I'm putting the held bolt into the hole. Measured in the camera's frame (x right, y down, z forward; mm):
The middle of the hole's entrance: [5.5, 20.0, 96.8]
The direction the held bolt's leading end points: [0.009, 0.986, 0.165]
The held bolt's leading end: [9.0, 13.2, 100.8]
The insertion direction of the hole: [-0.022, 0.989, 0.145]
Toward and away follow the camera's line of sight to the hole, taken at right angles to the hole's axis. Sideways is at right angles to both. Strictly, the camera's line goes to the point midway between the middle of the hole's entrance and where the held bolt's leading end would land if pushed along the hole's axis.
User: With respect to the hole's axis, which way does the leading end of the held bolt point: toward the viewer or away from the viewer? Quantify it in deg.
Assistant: away, 1 degree
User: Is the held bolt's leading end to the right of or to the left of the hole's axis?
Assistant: right
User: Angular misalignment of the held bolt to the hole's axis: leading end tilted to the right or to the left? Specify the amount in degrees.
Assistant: right, 2 degrees
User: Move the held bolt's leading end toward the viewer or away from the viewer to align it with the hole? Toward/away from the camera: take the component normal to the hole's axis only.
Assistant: toward
